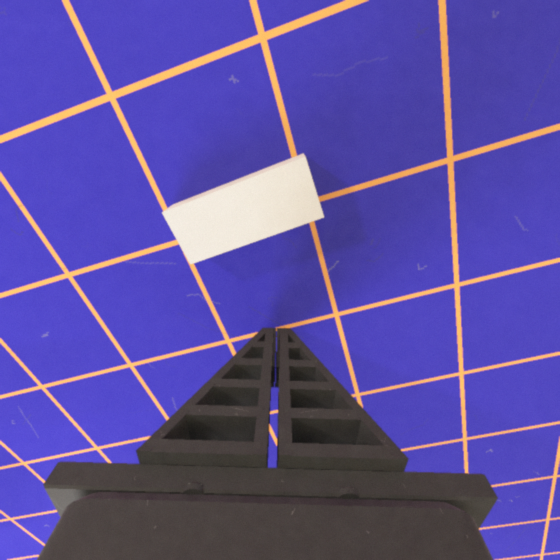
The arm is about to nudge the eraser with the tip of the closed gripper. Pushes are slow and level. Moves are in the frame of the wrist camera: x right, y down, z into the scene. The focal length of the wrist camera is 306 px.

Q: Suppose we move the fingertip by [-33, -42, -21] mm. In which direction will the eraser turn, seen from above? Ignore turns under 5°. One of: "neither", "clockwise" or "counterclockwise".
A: clockwise
